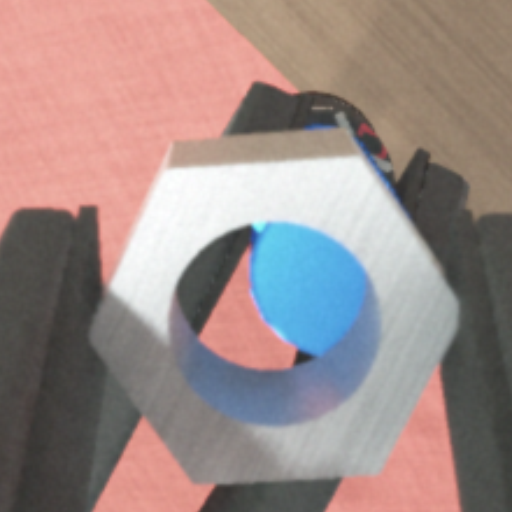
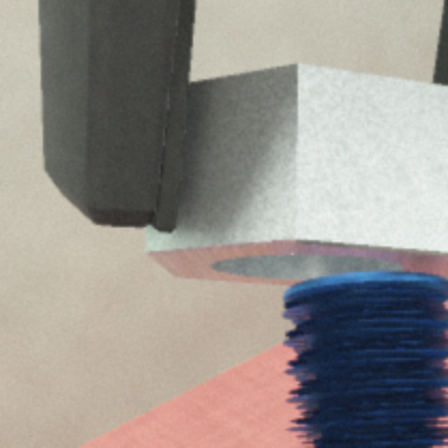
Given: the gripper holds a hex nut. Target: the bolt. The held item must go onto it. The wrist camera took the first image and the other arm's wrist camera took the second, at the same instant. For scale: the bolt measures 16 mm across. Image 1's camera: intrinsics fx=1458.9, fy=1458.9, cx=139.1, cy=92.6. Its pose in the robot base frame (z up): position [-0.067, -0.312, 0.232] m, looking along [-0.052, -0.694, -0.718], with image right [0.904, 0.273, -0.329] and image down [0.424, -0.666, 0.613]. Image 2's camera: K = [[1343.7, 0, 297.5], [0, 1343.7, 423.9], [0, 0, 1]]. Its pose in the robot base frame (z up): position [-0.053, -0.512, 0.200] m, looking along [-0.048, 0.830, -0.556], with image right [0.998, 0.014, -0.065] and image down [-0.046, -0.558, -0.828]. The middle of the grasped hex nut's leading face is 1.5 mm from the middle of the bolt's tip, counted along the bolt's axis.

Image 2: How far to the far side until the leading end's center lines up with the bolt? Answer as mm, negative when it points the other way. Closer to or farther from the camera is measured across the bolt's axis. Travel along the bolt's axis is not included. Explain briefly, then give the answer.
Leading end at [306, 268], bolt at [368, 286]
Gap along the axis ≈ 1.5 mm
Pushed straight on, it lands at [307, 284]
Its miss has a component of 5.2 px to the near side
Scale that way ≈ 2.01 px/mm
Offset = 5.2 / 2.01 = 2.6 mm
=> 2.6
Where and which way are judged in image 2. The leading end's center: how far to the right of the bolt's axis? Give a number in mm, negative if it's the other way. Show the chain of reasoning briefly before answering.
Leading end at [306, 268], bolt at [368, 286]
Gap along the axis ≈ 1.5 mm
Pushed straight on, it lands at [307, 284]
Its miss has a component of 61.2 px left
Scale that way ≈ 11.45 px/mm
Offset = 61.2 / 11.45 = 5.3 mm
=> -5.3
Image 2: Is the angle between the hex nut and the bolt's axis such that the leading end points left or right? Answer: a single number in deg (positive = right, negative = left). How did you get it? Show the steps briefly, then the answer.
Leading end at [306, 268]
10 mm back along its center line: [308, 152]
If it were straight, that would be at [301, 154]
The difference has a component of 6.6 px right
At about 11.51 px/mm, that's 6.6 / 11.51 = 0.6 mm
Its back end leans asin(0.6 / 10) = 3° that way, so its leading end points left
=> -3
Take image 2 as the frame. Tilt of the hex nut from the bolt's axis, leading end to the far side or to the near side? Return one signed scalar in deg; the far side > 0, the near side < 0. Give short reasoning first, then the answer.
Leading end at [306, 268]
10 mm back along its center line: [308, 152]
If it were straight, that would be at [301, 154]
The difference has a component of 1.8 px to the near side
At about 3.17 px/mm, that's 1.8 / 3.17 = 0.6 mm
Its back end leans asin(0.6 / 10) = 3° that way, so its leading end points to the far side
=> 3
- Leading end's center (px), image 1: [269, 277]
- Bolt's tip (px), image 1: [337, 273]
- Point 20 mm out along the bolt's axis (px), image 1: [349, 325]
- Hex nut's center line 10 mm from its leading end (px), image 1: [272, 311]
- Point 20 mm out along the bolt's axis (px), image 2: [358, 65]
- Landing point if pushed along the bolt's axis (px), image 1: [269, 274]
